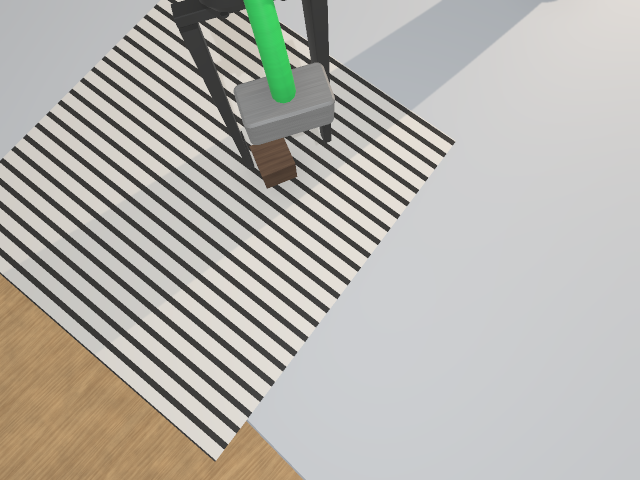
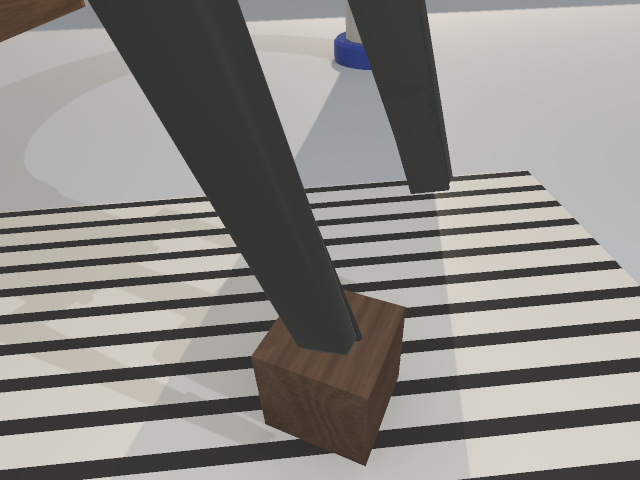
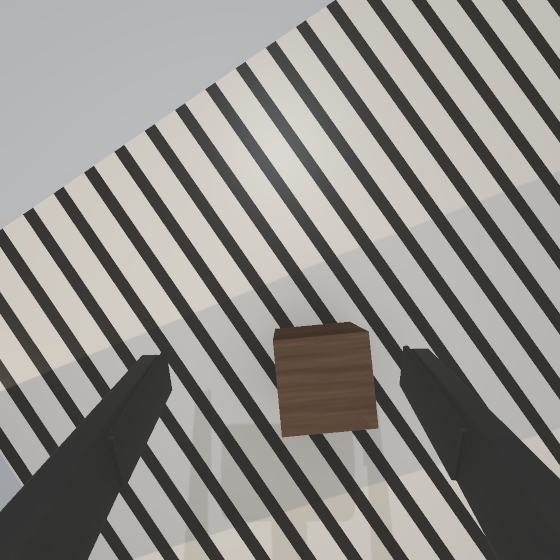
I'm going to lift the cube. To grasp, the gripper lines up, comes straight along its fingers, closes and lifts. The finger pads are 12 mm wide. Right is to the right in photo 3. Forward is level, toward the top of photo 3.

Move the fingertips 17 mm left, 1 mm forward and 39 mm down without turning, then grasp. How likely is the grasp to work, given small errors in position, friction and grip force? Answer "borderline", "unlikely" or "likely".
unlikely

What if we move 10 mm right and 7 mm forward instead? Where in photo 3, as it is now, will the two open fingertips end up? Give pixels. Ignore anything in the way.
[204, 343] and [435, 337]

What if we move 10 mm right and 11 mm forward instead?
[207, 332] and [438, 326]

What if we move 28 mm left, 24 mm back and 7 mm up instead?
[50, 474] and [300, 469]

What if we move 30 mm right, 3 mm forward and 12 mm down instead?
[280, 352] and [485, 347]
